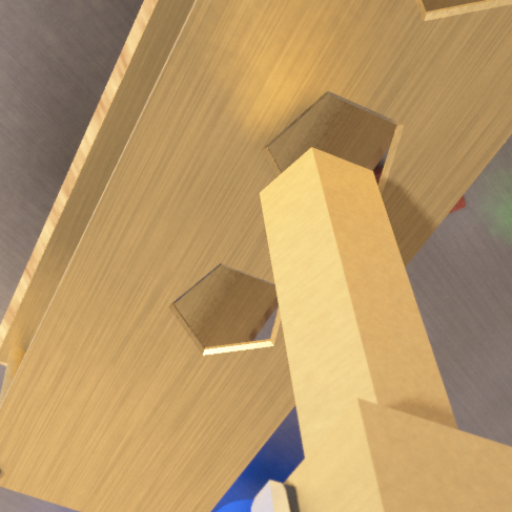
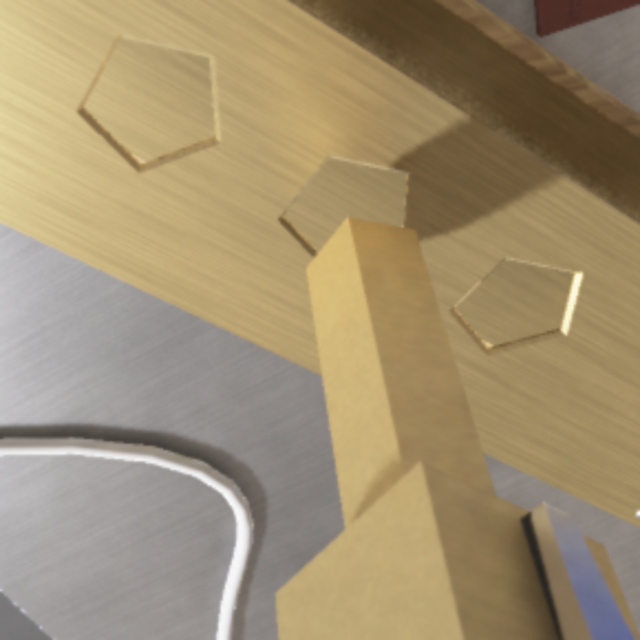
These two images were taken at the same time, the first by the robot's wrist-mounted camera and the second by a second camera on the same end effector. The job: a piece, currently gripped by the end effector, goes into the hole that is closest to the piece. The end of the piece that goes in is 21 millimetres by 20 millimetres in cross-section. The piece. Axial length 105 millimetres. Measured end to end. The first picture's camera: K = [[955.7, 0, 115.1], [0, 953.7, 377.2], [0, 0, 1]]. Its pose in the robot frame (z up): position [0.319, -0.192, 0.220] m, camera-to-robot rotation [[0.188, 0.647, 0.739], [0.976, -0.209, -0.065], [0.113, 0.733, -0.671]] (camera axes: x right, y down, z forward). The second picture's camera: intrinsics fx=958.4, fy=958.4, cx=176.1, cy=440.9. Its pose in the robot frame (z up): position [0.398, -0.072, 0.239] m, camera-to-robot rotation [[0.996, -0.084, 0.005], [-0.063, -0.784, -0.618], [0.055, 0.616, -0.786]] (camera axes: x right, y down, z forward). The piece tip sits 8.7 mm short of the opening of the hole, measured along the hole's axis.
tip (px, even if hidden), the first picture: [316, 193]
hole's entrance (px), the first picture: [333, 156]
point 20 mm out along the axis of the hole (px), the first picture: [344, 214]
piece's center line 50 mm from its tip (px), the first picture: [361, 378]
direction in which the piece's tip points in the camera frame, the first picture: [0.01, -0.70, 0.71]
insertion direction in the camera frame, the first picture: [0.07, -0.68, 0.73]
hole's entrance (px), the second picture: [350, 215]
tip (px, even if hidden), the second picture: [364, 259]
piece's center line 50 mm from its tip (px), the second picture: [406, 445]
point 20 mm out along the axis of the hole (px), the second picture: [359, 280]
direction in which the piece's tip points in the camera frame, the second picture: [0.01, -0.70, 0.71]
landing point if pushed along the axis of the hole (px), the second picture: [360, 232]
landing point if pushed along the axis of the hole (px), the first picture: [312, 169]
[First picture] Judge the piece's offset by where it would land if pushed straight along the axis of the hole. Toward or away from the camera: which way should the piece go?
Toward the camera
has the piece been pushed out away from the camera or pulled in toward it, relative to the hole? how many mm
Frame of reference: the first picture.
pushed out away from the camera, 1.8 mm
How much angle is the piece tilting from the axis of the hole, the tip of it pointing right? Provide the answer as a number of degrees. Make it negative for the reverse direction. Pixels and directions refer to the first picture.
-3
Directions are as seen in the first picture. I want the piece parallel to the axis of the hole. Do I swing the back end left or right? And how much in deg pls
left, 3 degrees
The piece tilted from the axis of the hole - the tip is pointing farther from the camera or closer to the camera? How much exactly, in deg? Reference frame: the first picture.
closer, 2 degrees
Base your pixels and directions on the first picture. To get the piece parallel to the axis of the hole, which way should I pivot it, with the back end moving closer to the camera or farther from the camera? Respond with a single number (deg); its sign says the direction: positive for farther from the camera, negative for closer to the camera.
-2
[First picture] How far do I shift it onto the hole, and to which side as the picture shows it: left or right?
4.4 mm to the right
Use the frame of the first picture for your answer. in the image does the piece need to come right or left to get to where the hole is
right
